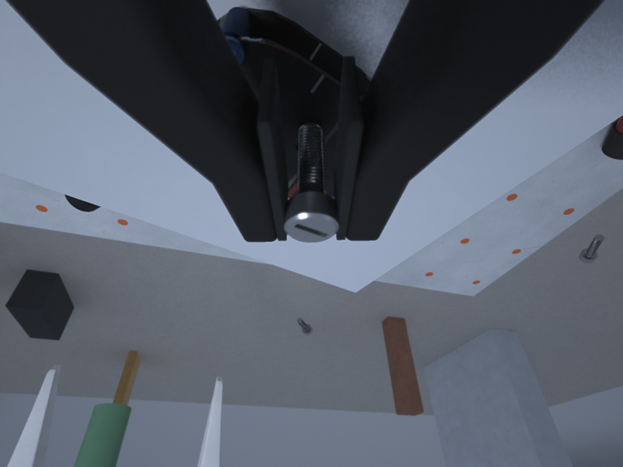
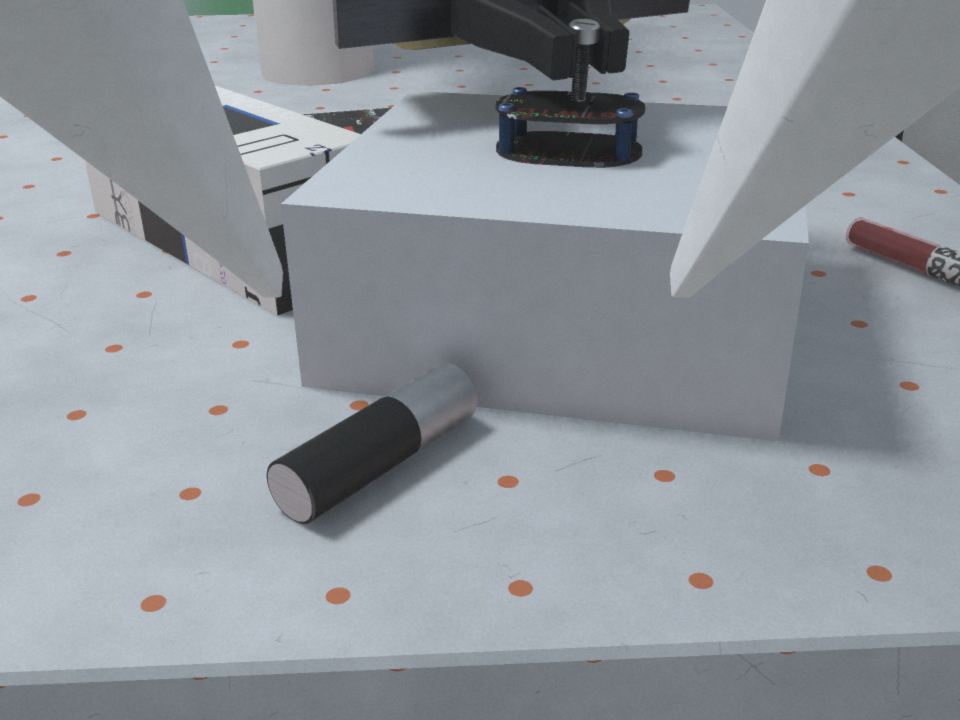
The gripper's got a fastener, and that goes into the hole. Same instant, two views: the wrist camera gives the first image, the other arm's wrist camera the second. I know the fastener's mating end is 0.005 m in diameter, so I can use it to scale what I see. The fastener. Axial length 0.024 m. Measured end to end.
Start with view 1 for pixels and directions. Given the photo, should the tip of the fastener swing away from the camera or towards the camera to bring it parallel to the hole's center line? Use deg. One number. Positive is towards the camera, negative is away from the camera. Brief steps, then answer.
If it were straight, the fastener would be seen about 34° from end-on
It's seen about 42° from end-on
Its back end leans 42 - 34 = 8° away from the camera, so its tip points towards the camera
So: -8
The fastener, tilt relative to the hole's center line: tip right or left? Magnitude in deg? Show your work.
Tip at (310, 131)
20 mm back along its center line: (311, 209)
If it were straight, that would be at (312, 198)
The difference has a component of 1.4 px left
At about 5.66 px/mm, that's 1.4 / 5.66 = 0.2 mm
Its back end leans asin(0.2 / 20) = 1° that way, so its tip points right
So: right, 1 degree
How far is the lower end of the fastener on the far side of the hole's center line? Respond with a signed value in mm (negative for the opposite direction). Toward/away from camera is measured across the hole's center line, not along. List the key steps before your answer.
View 1: tip at (310, 131), hole at (309, 144)
View 2: tip at (578, 99), hole at (582, 103)
Let g be the gap along the axis, d the offset away from view 1's camera, and s the offset to the right in view 1
s ≈ 0.2 mm
In view 1 it looks -2.7 mm out along the axis: 0.59 g + 0.81 d = -2.7
In view 2 it looks 1.3 mm out along the axis: 0.97 g - 0.23 d + 0.12 s = 1.3
Solving: g = 0.4 mm, d = -3.7 mm
So: -3.7
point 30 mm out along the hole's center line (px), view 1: (313, 256)
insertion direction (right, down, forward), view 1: [-0.02, -0.78, 0.63]
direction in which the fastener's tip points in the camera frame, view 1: [-0.01, -0.86, 0.51]
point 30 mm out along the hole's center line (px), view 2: (586, 5)
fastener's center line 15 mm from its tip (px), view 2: (582, 53)
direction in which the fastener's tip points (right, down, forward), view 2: [-0.03, 0.80, 0.60]
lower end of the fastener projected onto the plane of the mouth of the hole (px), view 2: (578, 100)
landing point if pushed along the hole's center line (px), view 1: (310, 129)
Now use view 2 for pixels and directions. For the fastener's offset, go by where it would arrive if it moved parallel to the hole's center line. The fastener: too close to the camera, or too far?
Too far
